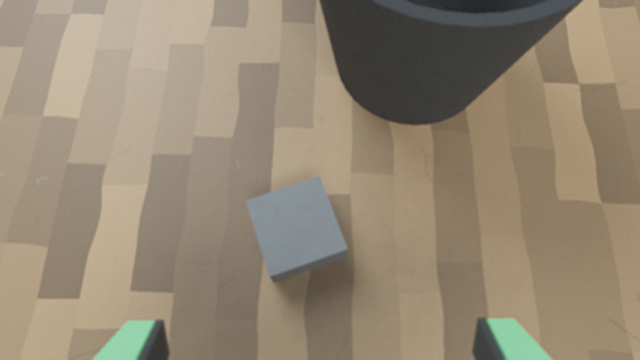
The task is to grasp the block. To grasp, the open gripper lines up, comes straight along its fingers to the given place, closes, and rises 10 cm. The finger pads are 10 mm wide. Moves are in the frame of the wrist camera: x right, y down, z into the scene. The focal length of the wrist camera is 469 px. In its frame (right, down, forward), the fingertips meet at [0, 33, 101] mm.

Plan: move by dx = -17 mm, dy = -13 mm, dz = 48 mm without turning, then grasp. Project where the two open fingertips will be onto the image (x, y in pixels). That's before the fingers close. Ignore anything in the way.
[163, 246] and [371, 244]

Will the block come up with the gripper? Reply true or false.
true

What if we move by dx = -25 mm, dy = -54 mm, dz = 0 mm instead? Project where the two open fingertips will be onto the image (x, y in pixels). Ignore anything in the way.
[53, 85] and [359, 83]

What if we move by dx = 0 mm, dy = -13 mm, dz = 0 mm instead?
[167, 275] and [474, 273]

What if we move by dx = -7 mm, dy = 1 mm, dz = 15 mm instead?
[159, 319] and [425, 317]

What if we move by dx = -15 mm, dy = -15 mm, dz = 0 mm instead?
[99, 268] and [405, 266]
